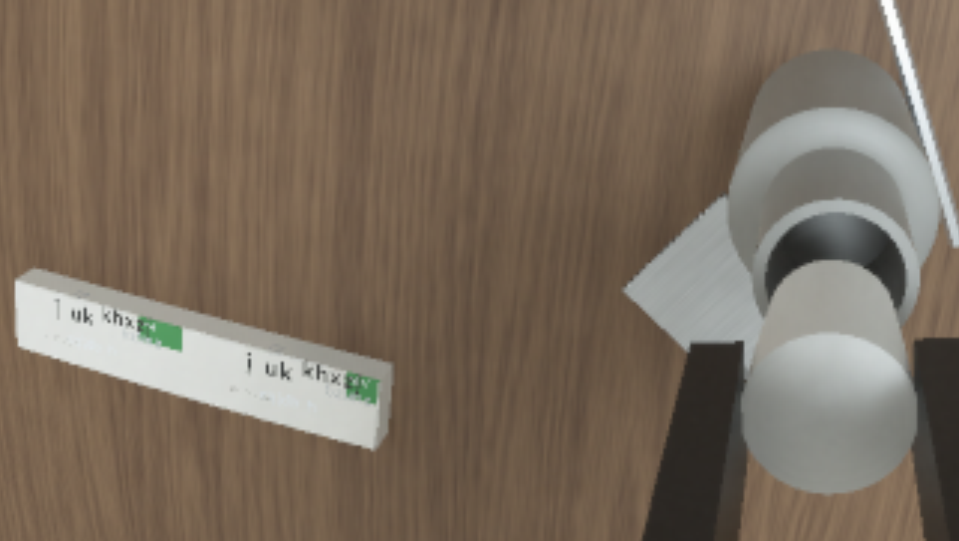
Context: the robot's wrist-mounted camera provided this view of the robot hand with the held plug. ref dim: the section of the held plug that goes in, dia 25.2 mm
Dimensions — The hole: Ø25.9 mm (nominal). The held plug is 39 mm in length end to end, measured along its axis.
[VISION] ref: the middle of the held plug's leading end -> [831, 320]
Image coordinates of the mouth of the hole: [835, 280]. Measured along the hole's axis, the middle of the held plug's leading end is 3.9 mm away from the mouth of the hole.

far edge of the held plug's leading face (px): [833, 377]
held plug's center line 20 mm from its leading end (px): [830, 364]
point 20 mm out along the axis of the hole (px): [837, 321]
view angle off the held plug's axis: 21.4°
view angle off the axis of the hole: 19.8°
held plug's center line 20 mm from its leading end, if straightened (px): [832, 365]
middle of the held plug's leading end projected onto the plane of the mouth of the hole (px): [831, 312]

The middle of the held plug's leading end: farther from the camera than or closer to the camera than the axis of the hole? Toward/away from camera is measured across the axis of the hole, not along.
farther

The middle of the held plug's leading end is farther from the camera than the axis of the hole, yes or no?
yes

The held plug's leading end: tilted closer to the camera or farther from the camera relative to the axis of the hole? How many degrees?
0.5° farther
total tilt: 1.1°
